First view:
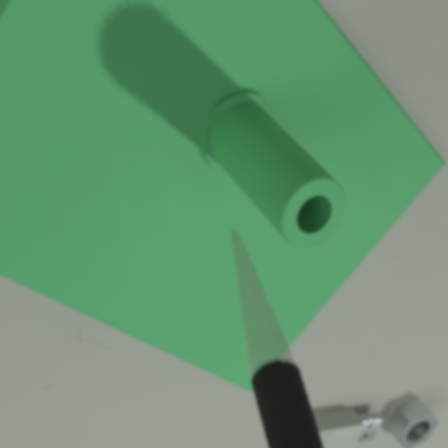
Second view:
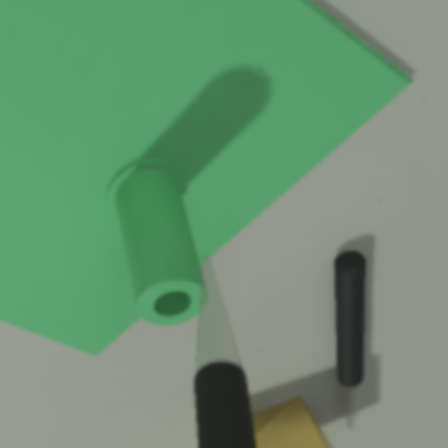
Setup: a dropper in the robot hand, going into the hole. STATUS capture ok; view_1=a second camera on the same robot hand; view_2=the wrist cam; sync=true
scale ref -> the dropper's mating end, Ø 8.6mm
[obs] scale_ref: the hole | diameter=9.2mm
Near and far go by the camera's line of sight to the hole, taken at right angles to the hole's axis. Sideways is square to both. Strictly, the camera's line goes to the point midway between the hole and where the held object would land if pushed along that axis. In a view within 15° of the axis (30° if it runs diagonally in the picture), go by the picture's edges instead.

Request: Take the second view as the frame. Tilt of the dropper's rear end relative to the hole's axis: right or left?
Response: left
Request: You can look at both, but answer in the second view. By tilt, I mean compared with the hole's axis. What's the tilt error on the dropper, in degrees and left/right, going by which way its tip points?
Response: 5.6° right
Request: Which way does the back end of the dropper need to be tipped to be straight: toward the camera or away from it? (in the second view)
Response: The back end needs to be tipped away from the camera.
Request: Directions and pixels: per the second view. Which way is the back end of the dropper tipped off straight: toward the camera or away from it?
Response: The back end is tipped toward the camera.
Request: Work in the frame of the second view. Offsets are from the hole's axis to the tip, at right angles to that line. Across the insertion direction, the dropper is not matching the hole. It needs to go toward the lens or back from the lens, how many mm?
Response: Back from the lens, 22.7 mm.
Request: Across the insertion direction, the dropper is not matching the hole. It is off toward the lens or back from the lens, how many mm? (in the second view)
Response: Toward the lens, 22.7 mm.
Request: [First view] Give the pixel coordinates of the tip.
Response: [234, 233]
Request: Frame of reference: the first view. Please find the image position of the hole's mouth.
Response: [314, 214]
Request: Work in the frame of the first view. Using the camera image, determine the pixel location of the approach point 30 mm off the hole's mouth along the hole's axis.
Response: [383, 288]
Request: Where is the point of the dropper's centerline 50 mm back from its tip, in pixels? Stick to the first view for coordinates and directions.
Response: [290, 430]
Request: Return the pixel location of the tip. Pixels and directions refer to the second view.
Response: [206, 258]
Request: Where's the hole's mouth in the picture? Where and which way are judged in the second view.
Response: [172, 303]
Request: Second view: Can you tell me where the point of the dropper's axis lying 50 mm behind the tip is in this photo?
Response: [225, 428]
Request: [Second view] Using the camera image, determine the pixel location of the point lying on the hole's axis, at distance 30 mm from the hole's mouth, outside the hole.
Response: [196, 408]
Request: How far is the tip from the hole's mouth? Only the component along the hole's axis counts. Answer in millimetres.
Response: 9.0 mm
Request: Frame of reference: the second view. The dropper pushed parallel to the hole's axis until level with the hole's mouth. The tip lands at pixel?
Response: [198, 227]
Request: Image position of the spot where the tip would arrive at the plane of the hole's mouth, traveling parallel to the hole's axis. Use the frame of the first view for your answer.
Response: [216, 210]
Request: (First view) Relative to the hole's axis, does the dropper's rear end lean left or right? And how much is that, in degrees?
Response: left, 15.7 degrees
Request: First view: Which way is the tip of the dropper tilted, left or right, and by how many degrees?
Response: Right, 15.7 degrees
